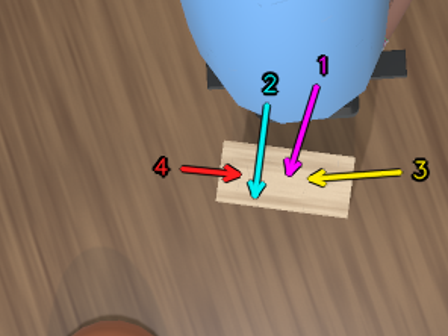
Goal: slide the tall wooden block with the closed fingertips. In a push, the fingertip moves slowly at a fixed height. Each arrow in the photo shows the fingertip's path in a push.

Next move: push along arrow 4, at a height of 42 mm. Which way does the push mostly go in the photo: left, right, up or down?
right

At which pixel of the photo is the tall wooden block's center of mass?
(290, 179)

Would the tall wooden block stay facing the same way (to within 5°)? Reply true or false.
true
